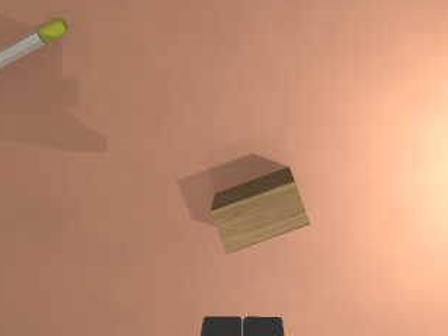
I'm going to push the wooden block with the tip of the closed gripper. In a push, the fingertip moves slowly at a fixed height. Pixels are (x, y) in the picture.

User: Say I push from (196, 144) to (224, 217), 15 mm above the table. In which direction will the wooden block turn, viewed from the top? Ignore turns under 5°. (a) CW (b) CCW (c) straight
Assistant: b

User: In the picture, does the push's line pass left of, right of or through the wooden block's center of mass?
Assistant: Left of it

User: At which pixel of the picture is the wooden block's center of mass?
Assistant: (259, 208)

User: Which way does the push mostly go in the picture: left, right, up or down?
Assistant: down
